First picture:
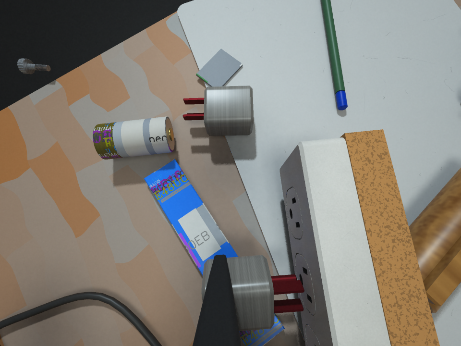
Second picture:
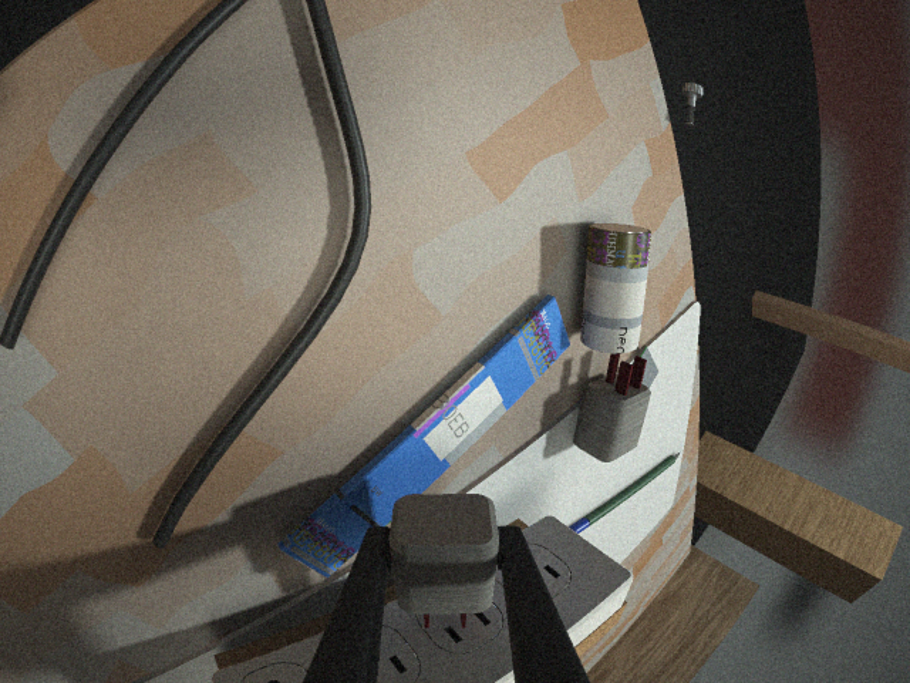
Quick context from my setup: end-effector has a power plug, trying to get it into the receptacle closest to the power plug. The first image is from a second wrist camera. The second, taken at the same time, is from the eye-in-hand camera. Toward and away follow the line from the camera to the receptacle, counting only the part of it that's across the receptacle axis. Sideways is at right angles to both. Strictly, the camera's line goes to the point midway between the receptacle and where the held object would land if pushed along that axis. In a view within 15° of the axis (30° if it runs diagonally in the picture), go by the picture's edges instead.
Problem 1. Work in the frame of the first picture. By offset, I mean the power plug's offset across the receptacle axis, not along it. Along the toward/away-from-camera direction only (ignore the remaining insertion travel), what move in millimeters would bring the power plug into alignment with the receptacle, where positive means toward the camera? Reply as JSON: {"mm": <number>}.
{"mm": 5}
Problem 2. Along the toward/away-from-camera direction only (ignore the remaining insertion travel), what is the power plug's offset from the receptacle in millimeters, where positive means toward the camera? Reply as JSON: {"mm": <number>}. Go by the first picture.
{"mm": -5}
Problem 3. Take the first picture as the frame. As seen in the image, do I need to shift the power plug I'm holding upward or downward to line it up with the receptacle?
upward
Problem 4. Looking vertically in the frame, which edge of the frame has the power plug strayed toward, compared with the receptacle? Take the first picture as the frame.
The bottom edge
